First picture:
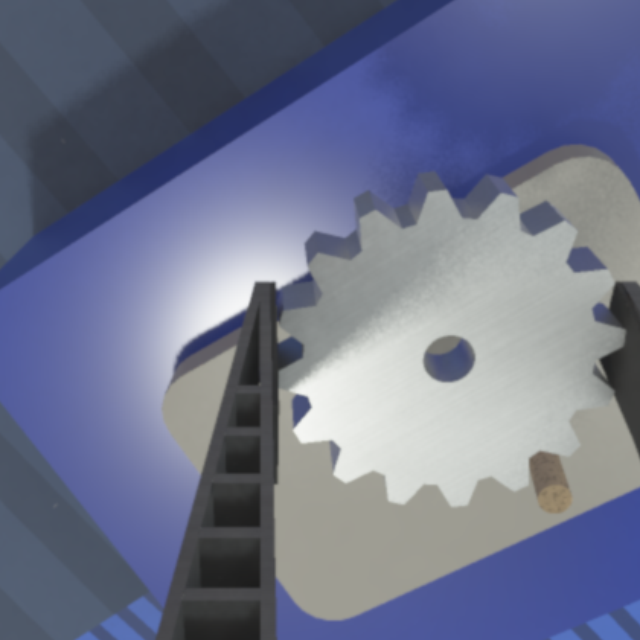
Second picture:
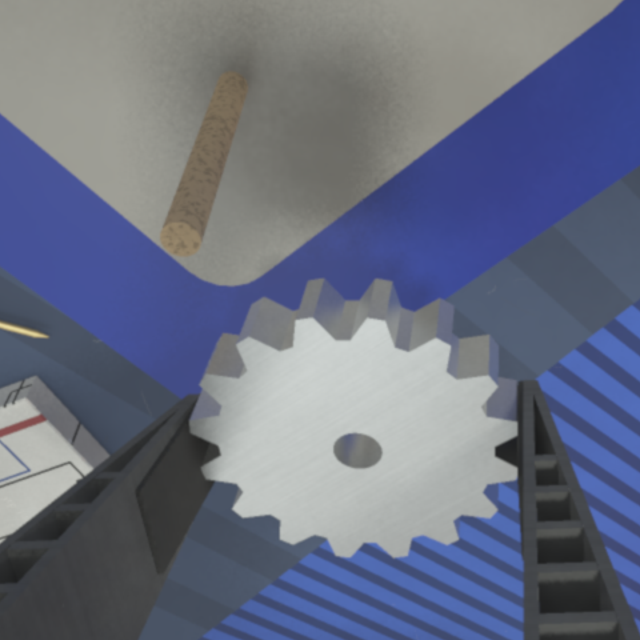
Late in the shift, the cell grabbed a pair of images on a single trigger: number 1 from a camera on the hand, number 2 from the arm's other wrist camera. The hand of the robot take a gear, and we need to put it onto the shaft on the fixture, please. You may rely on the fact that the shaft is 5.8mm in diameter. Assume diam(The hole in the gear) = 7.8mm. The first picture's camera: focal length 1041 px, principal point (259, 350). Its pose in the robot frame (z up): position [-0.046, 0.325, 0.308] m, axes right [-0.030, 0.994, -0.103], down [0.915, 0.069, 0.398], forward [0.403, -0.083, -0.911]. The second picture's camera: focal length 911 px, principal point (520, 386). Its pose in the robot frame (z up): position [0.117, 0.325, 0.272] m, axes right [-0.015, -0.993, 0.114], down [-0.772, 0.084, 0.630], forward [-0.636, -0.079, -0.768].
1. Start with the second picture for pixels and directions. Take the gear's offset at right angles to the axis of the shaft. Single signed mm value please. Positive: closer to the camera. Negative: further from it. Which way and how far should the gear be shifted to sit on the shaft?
23
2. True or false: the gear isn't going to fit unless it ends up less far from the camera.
True
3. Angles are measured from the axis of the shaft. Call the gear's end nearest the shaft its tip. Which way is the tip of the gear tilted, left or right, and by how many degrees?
Right, 6 degrees
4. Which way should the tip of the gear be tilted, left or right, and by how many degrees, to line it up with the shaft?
Left, 6 degrees
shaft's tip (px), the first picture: (555, 499)
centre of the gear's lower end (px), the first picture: (438, 331)
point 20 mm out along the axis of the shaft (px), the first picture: (575, 567)
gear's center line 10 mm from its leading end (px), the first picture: (448, 358)
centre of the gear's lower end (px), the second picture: (365, 408)
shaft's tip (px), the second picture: (180, 239)
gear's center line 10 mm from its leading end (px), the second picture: (358, 449)
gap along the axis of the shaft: 5 mm
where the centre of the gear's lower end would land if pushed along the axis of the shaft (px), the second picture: (366, 391)
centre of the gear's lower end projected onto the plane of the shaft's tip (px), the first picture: (436, 320)
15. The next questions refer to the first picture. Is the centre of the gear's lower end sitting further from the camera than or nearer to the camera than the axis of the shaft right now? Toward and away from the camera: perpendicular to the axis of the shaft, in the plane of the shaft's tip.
nearer
